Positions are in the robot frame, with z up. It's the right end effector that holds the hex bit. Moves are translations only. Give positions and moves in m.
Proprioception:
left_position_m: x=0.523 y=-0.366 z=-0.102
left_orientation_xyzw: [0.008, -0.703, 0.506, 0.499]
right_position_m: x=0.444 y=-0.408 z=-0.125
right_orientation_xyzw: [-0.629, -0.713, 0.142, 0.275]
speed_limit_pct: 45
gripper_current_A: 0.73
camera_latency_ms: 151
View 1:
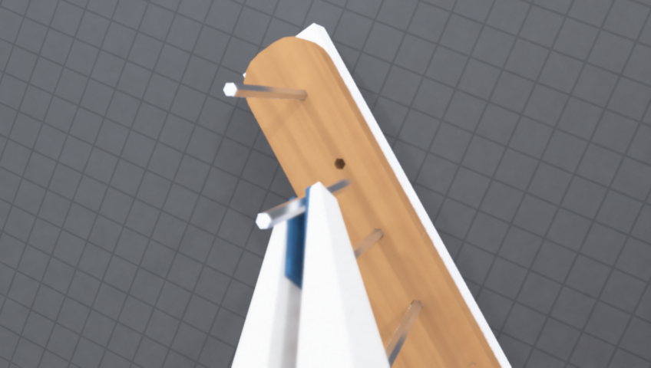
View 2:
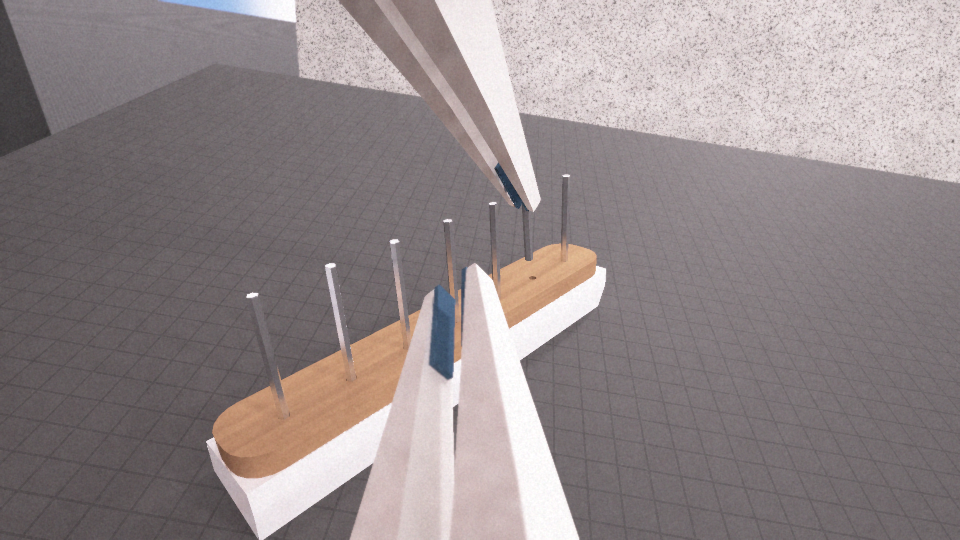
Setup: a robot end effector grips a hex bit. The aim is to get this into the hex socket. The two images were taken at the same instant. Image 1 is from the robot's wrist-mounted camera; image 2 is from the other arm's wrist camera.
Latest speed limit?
45%
